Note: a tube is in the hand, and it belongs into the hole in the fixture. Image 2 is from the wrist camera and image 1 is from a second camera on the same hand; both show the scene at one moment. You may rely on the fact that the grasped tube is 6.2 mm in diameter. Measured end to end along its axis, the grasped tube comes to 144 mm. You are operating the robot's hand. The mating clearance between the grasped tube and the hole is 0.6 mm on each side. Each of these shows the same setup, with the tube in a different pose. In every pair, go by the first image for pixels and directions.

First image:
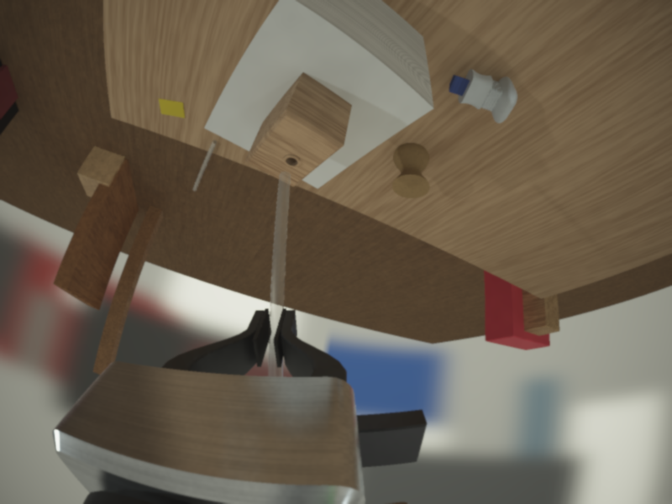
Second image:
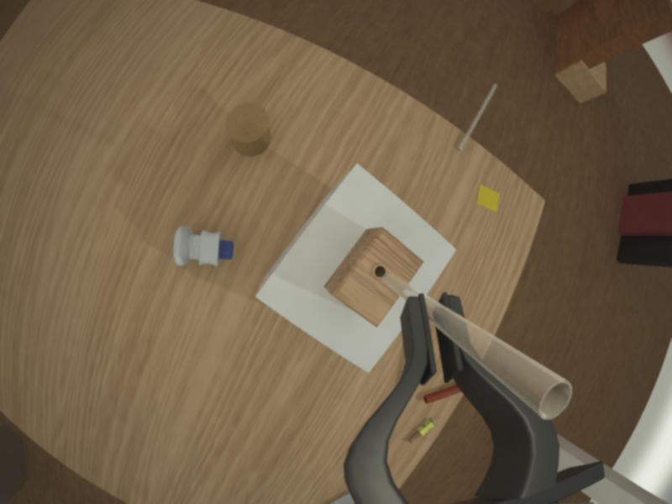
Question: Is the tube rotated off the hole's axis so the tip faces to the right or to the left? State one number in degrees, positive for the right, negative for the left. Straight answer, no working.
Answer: -10

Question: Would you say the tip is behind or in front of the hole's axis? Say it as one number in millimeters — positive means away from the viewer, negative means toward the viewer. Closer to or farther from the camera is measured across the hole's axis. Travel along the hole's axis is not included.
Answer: -2

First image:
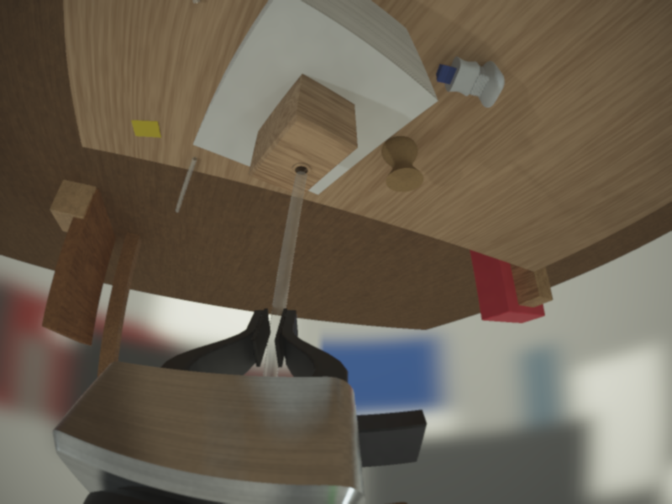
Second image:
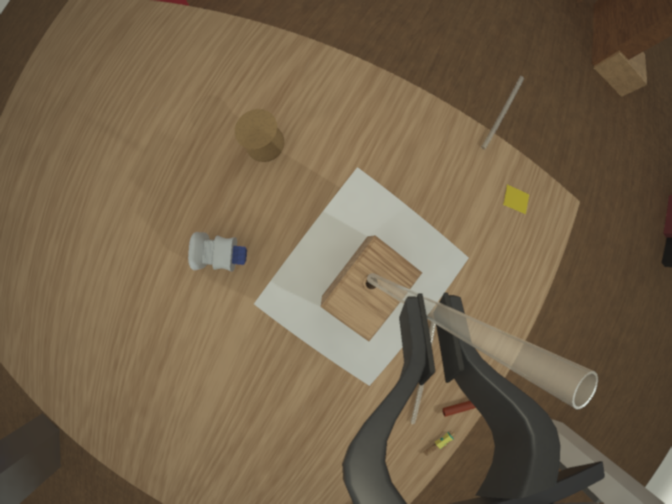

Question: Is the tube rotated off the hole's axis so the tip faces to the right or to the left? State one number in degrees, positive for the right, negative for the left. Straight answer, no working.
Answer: +5

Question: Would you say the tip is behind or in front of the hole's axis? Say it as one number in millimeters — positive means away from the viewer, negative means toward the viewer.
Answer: +3
